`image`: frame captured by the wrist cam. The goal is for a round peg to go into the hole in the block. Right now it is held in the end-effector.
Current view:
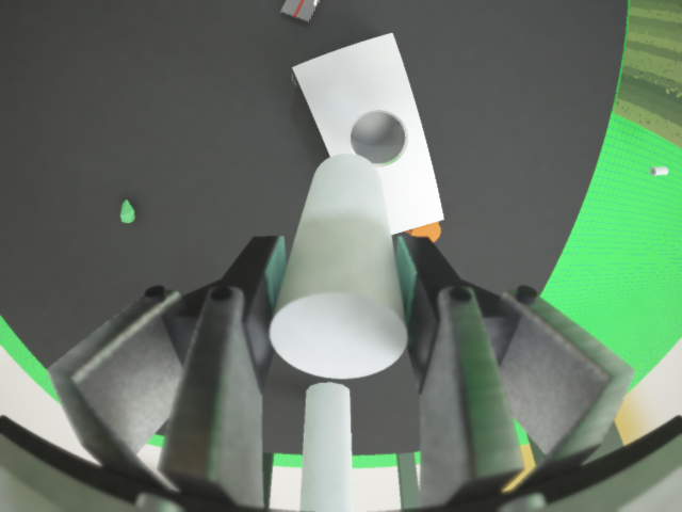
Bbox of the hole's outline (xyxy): [350, 112, 405, 164]
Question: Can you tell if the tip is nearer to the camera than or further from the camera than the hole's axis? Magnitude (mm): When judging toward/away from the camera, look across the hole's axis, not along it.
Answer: Further, 3.4 mm
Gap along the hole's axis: 48.2 mm
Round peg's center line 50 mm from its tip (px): (343, 249)
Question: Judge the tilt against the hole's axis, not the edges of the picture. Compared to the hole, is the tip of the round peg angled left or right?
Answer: Right.
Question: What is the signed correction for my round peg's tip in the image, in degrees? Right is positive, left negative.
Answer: -2.2°
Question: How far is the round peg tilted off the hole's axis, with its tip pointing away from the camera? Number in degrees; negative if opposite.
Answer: 2.2
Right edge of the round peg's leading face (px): (380, 179)
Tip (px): (346, 186)
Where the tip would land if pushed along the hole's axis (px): (344, 152)
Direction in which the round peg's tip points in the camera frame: [0.04, -0.59, 0.81]
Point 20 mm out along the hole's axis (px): (382, 150)
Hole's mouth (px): (378, 139)
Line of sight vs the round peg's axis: 23.5 degrees
